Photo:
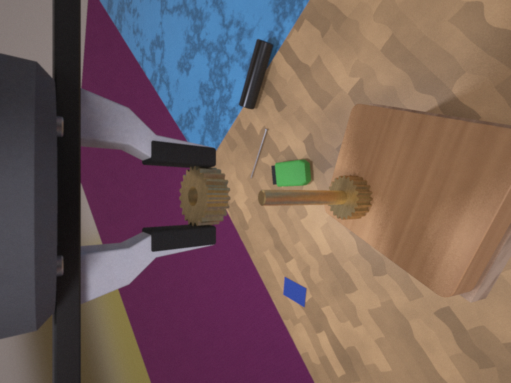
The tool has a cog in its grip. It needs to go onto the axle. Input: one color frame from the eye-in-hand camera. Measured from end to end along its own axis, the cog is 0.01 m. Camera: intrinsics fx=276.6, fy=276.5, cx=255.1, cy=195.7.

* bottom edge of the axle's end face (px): (261, 204)
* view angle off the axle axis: 64°
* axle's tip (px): (261, 197)
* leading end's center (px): (213, 196)
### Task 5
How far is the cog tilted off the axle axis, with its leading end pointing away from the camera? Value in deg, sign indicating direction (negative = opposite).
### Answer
16
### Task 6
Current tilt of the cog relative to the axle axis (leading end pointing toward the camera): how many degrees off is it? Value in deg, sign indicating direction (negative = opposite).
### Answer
-16
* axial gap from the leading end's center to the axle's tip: 23.2 mm
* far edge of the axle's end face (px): (258, 197)
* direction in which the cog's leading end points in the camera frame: [0.75, 0.00, 0.66]
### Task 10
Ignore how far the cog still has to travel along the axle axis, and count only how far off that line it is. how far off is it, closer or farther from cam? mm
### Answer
closer, 2.4 mm
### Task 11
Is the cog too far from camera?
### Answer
No
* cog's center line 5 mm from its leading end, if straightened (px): (201, 196)
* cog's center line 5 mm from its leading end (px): (203, 196)
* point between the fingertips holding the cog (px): (208, 196)
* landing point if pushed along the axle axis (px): (263, 196)
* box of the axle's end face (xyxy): [258, 190, 264, 204]
